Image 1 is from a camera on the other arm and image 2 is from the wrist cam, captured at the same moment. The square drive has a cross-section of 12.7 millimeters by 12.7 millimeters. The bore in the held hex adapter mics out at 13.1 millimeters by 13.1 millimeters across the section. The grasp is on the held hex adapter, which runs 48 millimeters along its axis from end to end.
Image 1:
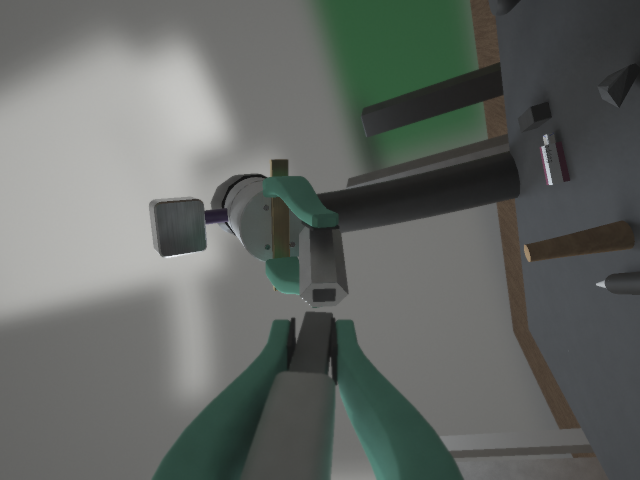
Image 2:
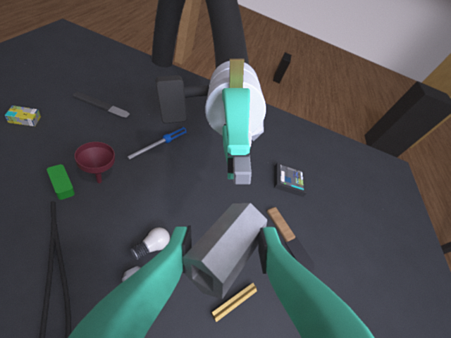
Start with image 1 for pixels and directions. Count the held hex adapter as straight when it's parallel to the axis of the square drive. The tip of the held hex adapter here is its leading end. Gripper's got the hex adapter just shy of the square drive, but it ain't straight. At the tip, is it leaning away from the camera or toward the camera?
Away

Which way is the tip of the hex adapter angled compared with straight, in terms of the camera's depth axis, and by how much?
Away from the camera, 31°

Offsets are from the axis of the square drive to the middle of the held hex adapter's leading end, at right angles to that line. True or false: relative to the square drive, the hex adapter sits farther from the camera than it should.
True

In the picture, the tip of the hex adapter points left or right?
right
